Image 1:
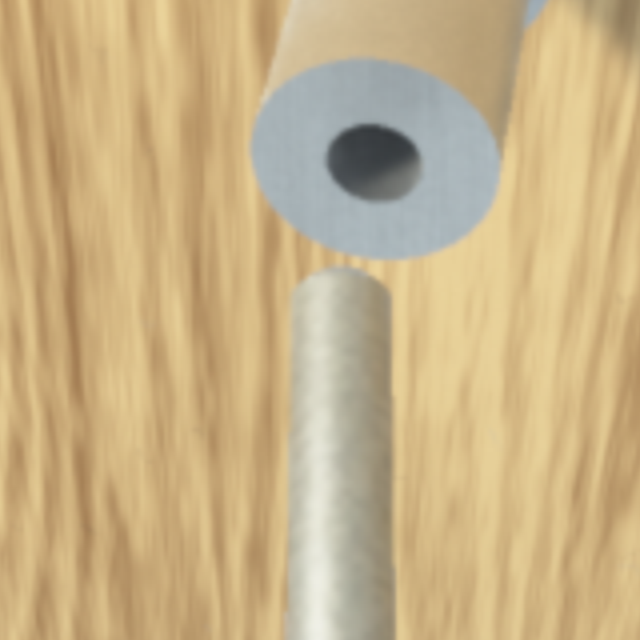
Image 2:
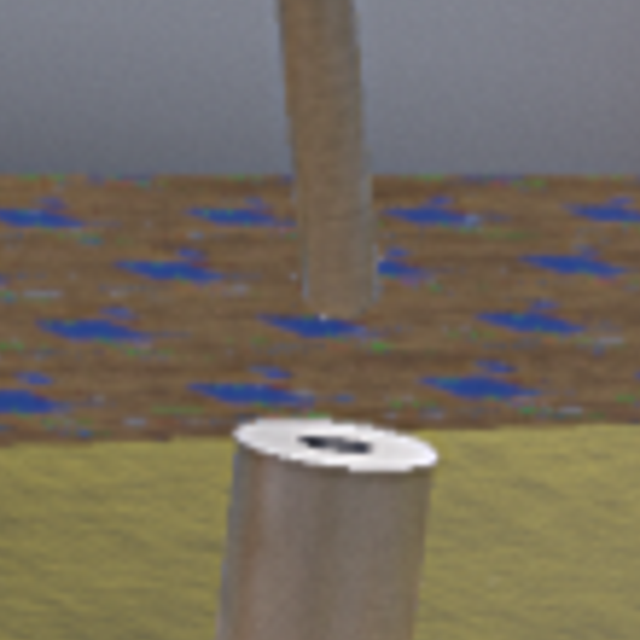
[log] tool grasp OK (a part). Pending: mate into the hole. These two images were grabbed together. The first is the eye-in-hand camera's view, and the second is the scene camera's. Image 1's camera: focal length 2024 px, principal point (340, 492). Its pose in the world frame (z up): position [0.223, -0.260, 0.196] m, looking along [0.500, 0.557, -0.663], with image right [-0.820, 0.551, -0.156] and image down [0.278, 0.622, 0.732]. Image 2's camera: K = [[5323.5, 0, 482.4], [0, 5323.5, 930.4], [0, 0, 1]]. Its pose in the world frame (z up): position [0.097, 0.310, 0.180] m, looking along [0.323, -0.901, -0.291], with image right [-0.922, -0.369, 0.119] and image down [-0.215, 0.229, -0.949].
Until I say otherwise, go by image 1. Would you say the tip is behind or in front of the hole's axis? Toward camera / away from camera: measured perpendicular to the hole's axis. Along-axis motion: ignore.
behind

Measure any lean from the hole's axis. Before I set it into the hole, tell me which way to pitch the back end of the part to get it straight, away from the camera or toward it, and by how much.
Toward the camera by 17.1°
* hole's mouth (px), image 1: (374, 163)
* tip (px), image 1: (341, 282)
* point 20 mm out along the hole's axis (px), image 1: (335, 331)
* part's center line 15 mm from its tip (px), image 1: (341, 460)
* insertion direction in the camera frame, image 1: [0.16, -0.73, 0.66]
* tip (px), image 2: (343, 309)
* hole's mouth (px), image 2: (336, 444)
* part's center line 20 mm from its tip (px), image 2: (327, 129)
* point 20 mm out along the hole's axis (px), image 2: (358, 250)
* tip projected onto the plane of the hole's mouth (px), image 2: (328, 443)
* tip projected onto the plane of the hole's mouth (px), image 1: (367, 168)

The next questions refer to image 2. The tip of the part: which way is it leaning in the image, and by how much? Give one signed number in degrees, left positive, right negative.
-10.4°

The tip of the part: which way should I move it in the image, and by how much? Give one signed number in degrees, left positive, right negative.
10.4°

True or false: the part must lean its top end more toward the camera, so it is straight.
False

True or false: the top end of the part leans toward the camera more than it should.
True

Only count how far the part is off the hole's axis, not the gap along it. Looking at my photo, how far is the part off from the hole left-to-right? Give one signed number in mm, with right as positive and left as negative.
-0.8 mm

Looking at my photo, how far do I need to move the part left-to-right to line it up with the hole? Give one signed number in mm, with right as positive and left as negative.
+0.8 mm
